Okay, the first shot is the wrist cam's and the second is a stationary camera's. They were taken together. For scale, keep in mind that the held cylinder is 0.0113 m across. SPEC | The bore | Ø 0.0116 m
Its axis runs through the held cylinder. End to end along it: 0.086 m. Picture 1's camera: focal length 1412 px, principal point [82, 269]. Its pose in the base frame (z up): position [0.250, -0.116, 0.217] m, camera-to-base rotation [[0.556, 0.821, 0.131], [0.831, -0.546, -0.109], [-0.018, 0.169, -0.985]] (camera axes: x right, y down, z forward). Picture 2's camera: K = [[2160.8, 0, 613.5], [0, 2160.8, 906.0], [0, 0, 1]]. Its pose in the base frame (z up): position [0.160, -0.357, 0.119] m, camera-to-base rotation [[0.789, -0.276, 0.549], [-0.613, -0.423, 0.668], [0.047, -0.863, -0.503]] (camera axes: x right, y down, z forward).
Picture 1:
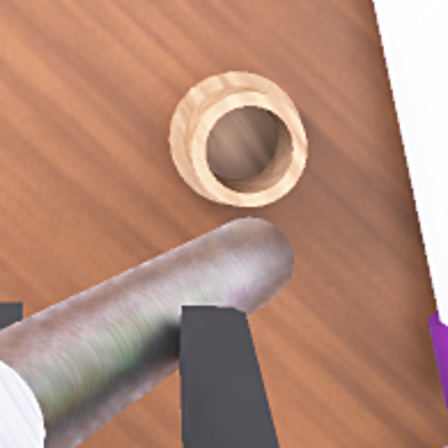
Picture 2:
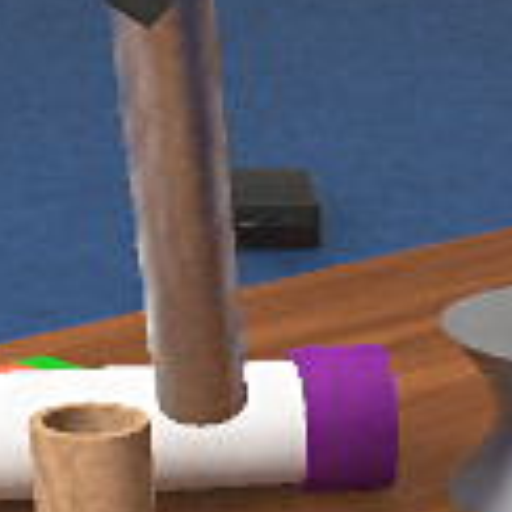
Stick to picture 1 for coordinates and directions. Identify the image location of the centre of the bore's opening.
[249, 150]
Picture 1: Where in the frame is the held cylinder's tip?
[250, 260]
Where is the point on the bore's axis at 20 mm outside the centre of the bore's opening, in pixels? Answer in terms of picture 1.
[266, 164]
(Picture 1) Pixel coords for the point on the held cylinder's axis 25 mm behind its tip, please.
[198, 292]
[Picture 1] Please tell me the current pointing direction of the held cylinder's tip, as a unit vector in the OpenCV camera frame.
[0.35, -0.15, 0.92]
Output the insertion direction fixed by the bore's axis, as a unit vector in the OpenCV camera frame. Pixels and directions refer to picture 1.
[0.02, -0.17, 0.99]
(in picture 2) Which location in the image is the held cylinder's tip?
[202, 399]
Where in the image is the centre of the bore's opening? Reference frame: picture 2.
[89, 419]
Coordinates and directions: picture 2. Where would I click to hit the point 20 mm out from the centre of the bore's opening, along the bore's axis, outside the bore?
[76, 258]
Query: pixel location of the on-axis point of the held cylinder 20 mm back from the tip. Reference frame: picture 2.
[187, 260]
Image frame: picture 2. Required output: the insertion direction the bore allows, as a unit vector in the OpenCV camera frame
[-0.05, 0.86, 0.50]
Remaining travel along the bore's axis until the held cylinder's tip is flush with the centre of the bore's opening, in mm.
3 mm
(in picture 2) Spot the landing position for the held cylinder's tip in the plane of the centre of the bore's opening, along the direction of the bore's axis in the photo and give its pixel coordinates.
[203, 422]
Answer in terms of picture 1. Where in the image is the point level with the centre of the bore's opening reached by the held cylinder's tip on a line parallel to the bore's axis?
[248, 257]
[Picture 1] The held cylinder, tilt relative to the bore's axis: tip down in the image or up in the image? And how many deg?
1 deg down
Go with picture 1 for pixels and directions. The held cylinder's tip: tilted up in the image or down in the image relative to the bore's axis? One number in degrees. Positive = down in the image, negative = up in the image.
1
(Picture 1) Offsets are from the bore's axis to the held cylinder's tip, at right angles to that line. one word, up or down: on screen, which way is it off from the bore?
down
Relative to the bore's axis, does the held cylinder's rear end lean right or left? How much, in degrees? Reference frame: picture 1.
19 deg left
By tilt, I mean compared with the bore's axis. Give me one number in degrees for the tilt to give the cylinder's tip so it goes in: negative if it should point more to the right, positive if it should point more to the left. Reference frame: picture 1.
+19°
